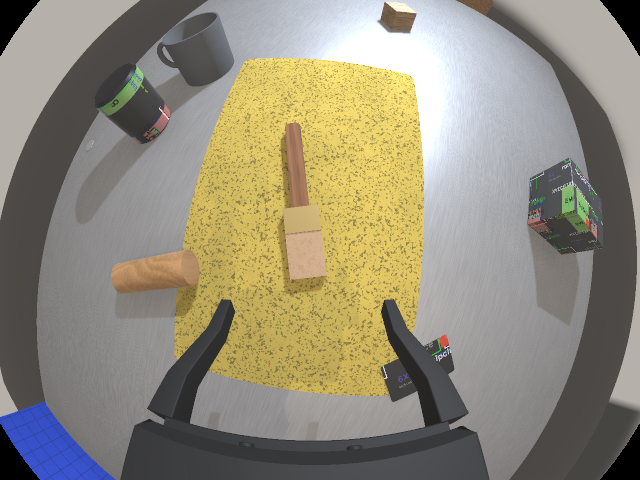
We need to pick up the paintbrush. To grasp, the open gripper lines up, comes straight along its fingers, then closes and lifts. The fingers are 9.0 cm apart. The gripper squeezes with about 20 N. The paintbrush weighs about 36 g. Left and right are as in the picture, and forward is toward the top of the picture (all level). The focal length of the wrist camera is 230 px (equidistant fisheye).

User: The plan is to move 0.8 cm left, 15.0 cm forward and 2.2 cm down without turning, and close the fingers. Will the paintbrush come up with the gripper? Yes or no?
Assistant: No

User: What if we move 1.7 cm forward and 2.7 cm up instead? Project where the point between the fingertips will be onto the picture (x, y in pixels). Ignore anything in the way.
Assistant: [304, 280]

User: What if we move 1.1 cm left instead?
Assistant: [288, 308]

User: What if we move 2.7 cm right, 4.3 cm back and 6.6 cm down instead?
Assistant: [340, 344]

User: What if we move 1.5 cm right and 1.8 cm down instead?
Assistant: [330, 304]
